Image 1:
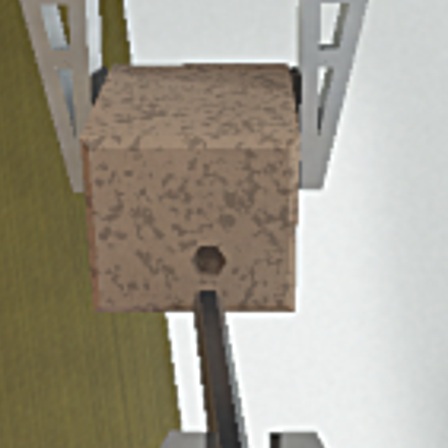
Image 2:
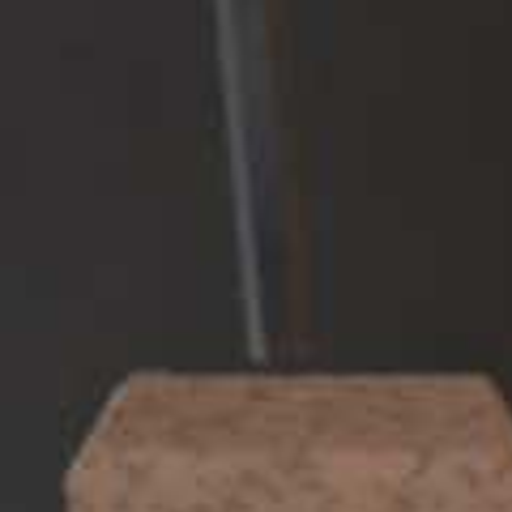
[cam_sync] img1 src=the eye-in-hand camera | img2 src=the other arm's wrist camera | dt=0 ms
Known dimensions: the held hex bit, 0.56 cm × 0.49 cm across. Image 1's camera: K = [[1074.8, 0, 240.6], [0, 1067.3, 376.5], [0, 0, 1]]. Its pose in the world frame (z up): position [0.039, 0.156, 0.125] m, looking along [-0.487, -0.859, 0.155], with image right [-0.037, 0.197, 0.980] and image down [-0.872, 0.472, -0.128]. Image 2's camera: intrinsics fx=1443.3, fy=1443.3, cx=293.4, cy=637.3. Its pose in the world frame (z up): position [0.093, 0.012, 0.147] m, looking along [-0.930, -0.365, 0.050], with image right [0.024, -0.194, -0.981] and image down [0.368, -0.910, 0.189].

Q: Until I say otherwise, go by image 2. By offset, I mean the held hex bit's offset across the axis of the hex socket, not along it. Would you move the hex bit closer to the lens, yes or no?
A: Yes
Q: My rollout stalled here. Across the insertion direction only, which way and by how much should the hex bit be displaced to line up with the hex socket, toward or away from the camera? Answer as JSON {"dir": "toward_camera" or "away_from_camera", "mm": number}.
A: {"dir": "toward_camera", "mm": 6.7}
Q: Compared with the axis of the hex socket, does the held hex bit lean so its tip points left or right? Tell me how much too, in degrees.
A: Right, 5.2 deg
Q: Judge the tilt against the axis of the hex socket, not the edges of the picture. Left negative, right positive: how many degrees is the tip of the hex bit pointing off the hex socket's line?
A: 5.2°
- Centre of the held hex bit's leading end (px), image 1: [207, 301]
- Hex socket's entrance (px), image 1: [208, 261]
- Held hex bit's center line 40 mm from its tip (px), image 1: [225, 424]
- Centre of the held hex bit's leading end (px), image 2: [280, 355]
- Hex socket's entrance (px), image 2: [276, 395]
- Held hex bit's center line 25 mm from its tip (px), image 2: [254, 65]
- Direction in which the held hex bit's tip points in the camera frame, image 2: [0.09, 0.93, 0.35]
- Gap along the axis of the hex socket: 2.3 mm
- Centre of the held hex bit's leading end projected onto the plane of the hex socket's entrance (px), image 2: [280, 379]
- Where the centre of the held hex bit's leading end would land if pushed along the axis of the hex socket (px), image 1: [207, 296]
